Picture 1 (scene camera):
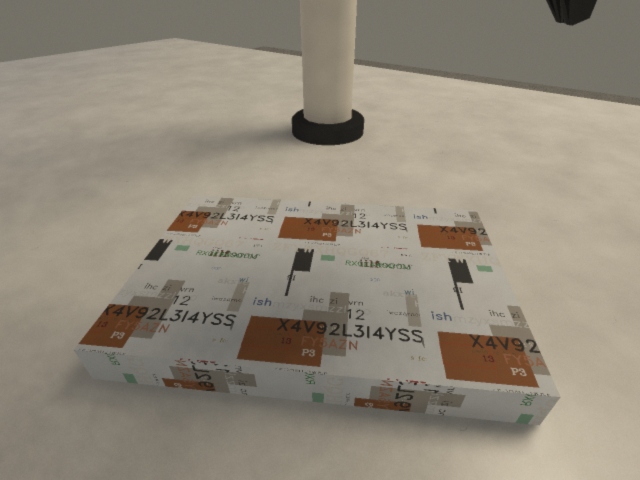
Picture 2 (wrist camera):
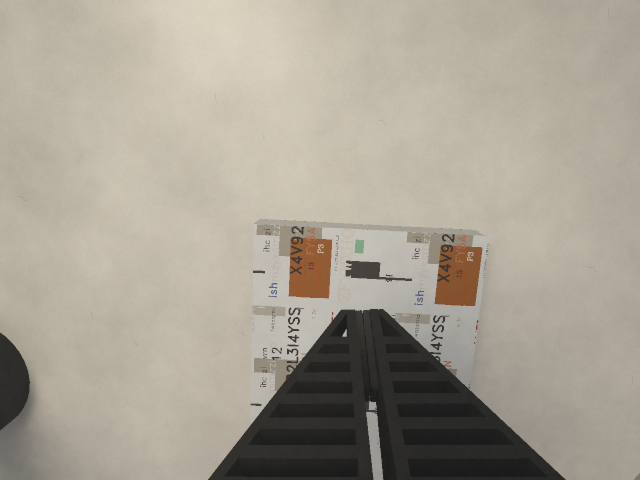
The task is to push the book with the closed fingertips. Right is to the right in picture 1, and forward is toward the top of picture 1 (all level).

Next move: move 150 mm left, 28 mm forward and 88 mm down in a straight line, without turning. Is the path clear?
Yes.
